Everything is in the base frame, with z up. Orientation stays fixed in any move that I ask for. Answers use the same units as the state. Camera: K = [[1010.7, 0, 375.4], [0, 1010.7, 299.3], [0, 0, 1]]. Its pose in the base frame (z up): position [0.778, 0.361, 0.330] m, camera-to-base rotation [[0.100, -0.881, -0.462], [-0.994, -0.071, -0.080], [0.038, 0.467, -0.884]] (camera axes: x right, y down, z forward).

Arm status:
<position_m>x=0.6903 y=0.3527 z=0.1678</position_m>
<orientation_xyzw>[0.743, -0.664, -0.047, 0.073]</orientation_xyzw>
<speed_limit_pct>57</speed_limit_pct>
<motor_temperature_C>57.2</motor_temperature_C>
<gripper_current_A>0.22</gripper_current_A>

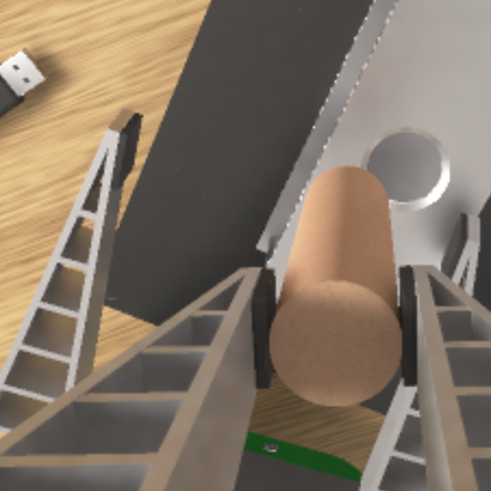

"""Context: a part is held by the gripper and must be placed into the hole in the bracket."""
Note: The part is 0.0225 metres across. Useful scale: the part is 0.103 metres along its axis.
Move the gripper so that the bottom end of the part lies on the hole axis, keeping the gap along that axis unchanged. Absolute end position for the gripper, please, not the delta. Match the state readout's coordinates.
x=0.6870 y=0.3340 z=0.1678
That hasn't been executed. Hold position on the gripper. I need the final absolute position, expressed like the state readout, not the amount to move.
x=0.6903 y=0.3527 z=0.1678
